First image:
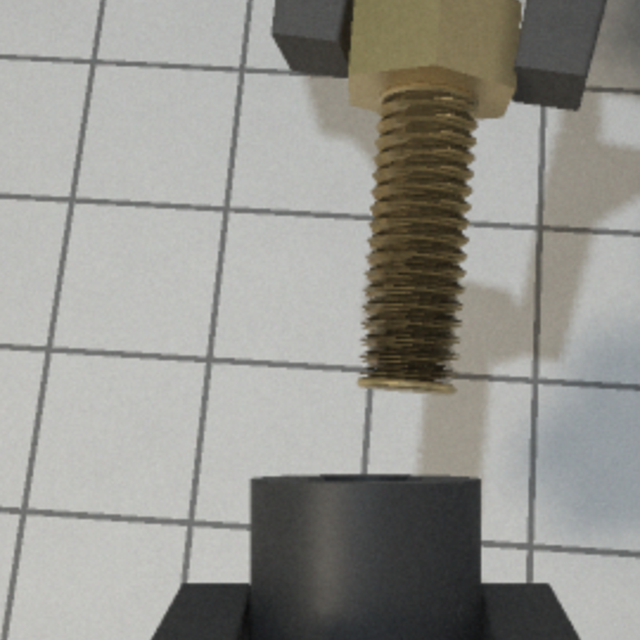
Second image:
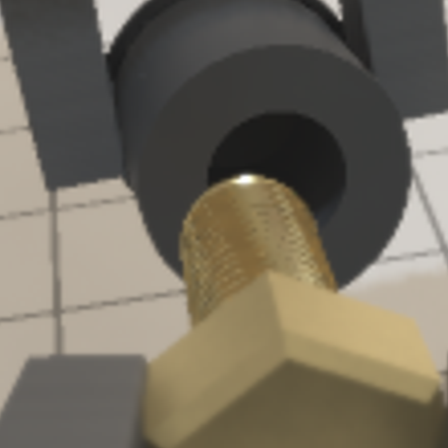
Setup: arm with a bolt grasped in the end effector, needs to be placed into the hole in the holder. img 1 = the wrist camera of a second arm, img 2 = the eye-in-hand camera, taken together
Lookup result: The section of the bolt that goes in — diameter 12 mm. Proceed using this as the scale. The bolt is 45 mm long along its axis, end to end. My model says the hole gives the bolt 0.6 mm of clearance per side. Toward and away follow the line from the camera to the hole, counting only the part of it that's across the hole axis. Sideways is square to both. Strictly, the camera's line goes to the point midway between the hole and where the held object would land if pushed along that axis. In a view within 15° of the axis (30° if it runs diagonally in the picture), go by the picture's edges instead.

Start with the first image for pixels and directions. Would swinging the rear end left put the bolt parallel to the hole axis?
Yes

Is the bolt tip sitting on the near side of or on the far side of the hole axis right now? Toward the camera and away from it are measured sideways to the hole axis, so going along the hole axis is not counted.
Far side

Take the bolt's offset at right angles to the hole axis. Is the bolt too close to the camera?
No.

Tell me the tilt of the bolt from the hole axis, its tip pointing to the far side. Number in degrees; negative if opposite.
0.4

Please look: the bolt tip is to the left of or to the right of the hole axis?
Right
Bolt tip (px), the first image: (406, 390)
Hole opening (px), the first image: (365, 478)
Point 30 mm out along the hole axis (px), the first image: (365, 215)
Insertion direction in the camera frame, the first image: [0.00, 1.00, -0.07]
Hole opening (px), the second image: (277, 179)
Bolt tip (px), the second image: (247, 238)
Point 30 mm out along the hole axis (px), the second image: (348, 304)
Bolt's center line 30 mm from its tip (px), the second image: (283, 389)
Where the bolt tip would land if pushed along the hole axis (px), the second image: (229, 200)
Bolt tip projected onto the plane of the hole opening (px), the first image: (406, 478)

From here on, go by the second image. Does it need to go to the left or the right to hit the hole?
right
